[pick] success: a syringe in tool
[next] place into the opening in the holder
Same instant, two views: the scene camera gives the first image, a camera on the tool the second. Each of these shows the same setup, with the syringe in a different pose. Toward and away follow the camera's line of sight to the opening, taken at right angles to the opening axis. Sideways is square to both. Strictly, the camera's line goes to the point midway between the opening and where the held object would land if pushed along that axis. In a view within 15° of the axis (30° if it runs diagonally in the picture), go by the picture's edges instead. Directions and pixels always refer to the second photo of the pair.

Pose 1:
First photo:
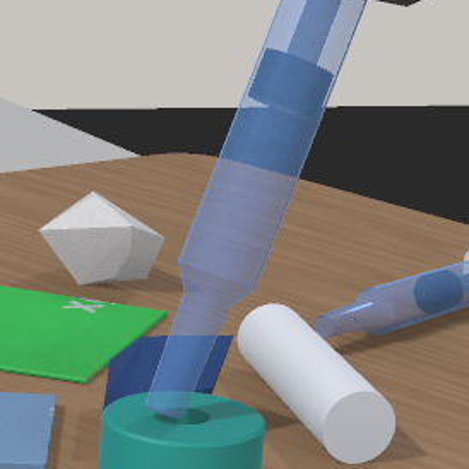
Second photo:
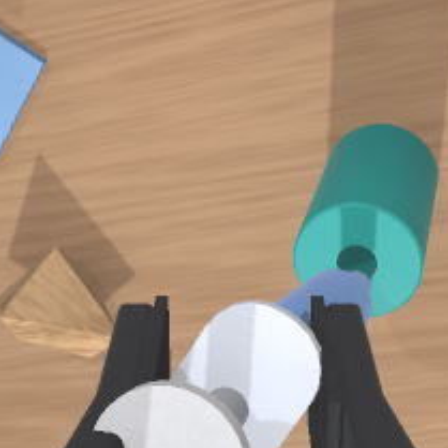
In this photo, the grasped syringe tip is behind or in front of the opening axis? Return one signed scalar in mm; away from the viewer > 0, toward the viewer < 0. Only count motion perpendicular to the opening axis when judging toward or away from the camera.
3
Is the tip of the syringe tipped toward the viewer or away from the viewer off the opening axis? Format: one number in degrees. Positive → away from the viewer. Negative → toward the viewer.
20
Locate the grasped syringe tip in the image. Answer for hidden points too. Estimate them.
[355, 285]
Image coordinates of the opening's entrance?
[356, 263]

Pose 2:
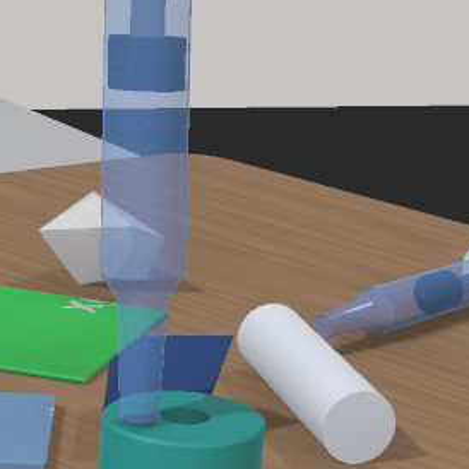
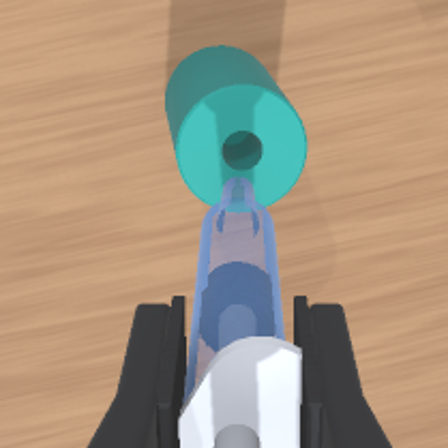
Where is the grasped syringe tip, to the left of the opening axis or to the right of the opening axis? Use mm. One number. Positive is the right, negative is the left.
-3
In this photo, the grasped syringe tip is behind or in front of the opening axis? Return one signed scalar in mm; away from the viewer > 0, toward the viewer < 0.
5
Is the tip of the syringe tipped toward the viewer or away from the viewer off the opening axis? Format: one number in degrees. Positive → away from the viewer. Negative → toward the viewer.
3
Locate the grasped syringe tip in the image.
[238, 191]
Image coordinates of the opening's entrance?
[242, 150]
